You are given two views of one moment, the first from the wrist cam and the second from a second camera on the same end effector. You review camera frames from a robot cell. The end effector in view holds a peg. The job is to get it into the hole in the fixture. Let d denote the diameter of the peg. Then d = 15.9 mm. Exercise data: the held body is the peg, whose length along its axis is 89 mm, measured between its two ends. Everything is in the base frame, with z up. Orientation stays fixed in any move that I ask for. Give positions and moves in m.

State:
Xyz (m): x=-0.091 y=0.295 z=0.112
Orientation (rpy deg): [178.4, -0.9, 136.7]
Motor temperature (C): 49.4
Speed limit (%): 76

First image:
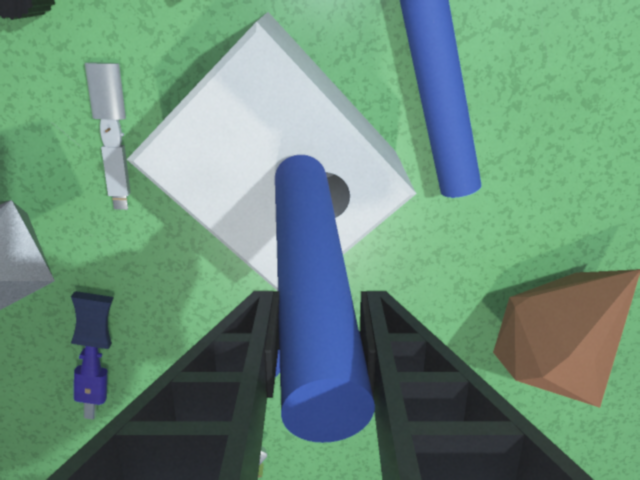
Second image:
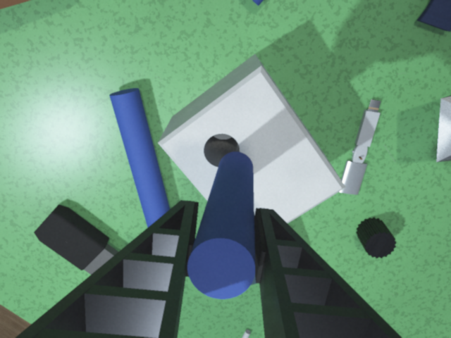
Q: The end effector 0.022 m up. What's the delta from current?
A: x=0.000 y=0.000 z=0.022
